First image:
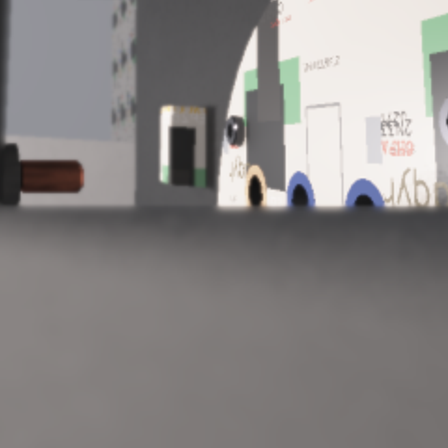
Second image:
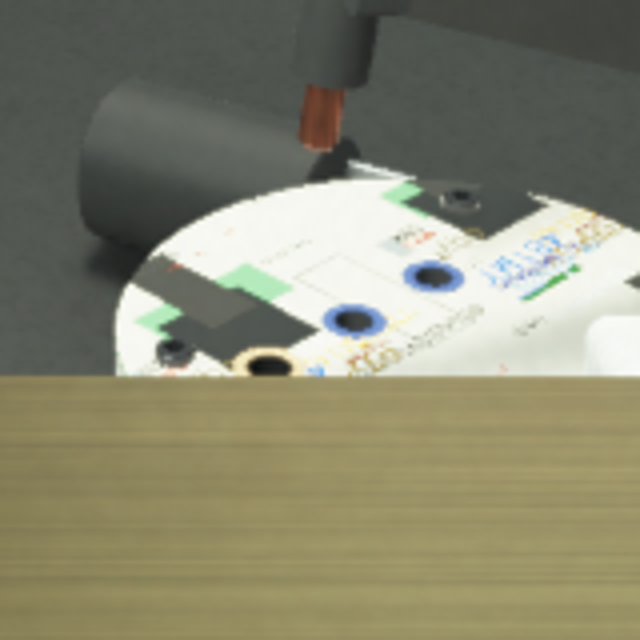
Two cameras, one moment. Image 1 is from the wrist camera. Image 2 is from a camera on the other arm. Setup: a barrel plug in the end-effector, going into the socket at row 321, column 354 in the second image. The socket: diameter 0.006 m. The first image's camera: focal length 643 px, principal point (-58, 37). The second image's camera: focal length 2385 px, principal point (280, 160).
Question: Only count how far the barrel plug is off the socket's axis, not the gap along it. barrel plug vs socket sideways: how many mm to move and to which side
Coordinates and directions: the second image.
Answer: 6.6 mm, right
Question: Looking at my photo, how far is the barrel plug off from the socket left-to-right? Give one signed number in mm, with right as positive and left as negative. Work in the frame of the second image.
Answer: -6.6 mm
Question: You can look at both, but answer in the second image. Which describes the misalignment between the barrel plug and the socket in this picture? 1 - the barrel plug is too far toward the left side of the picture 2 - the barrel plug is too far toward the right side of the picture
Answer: 1
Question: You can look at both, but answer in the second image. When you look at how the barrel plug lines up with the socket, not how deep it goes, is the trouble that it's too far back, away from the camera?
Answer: No
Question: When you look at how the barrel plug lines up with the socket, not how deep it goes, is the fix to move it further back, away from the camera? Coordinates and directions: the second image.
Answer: Yes
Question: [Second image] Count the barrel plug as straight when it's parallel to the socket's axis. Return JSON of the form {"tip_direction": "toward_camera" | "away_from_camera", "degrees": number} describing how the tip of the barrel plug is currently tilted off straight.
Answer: {"tip_direction": "toward_camera", "degrees": 2.3}
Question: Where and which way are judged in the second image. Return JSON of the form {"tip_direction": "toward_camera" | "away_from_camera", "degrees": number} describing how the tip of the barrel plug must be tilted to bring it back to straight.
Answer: {"tip_direction": "away_from_camera", "degrees": 2.3}
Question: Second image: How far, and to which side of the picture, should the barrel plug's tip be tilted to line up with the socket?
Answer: 6.4° to the right
